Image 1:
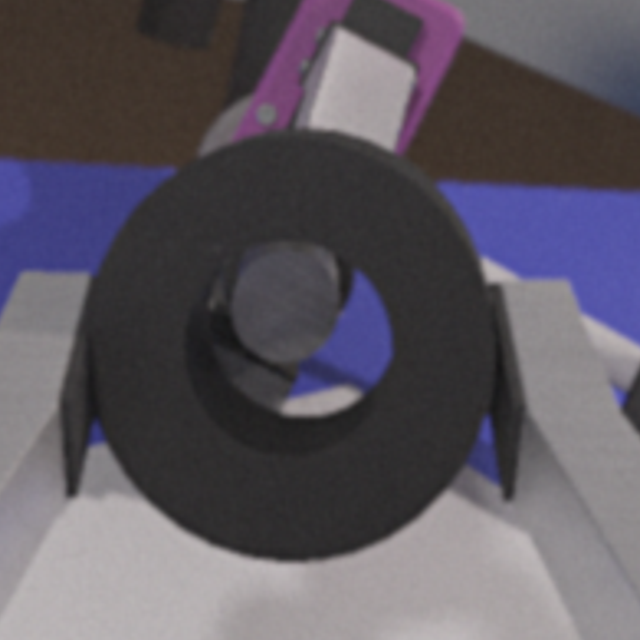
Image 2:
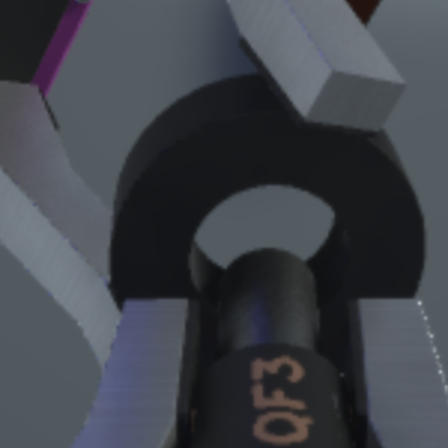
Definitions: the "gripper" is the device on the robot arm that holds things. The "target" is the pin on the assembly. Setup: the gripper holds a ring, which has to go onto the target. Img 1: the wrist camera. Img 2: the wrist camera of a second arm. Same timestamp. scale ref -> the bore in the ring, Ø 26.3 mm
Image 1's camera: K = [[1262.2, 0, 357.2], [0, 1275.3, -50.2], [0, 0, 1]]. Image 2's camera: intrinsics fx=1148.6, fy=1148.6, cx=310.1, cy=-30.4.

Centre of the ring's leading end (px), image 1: [303, 317]
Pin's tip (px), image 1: [286, 306]
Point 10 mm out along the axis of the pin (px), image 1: [285, 322]
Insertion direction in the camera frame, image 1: [-0.04, 0.07, 1.00]
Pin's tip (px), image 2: [267, 288]
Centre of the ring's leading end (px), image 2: [270, 258]
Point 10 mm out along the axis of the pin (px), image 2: [266, 251]
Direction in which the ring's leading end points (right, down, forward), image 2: [0.12, 0.27, -0.96]
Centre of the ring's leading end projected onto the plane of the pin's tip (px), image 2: [271, 275]
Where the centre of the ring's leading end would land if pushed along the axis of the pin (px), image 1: [303, 310]
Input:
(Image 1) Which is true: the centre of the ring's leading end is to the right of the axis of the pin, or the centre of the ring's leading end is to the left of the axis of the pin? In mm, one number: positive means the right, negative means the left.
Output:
2.4
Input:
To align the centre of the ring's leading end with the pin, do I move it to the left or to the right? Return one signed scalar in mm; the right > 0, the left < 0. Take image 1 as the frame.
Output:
-2.4
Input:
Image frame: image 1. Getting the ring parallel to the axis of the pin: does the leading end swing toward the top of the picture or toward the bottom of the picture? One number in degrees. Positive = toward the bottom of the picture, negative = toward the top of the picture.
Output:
0
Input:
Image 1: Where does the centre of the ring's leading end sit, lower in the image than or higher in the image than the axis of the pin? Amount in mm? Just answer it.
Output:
0.6 mm lower
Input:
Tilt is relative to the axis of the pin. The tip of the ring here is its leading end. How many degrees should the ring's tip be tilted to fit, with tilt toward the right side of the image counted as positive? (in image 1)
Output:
-7°
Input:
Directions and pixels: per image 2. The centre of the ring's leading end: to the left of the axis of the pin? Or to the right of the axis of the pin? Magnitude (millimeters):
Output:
0.7 mm right
